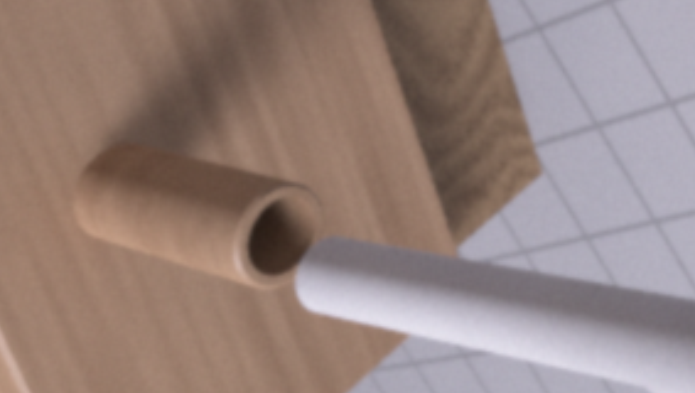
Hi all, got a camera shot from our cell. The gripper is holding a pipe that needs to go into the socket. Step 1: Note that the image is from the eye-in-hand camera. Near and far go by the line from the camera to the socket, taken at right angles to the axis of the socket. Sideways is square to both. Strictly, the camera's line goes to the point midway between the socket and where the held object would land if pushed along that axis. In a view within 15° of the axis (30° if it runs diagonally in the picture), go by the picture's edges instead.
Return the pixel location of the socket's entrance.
(282, 235)
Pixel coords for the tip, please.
(328, 273)
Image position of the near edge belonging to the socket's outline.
(251, 226)
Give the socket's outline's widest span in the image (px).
85 px
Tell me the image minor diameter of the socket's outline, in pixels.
61 px
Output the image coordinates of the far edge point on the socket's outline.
(311, 244)
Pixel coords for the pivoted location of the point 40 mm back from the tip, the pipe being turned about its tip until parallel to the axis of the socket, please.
(630, 362)
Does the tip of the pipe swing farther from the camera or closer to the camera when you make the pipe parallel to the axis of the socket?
Closer
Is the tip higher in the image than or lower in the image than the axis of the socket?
Lower
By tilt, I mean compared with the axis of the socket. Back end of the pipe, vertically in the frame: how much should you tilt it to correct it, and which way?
3°, down
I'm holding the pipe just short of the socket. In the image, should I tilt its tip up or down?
Up
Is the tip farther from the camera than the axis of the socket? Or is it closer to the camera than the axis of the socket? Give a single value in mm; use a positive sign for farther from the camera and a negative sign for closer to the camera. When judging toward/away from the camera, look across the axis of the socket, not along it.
-2.1
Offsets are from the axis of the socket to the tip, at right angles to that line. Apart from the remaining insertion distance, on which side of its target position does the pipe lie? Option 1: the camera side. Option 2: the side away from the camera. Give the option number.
1
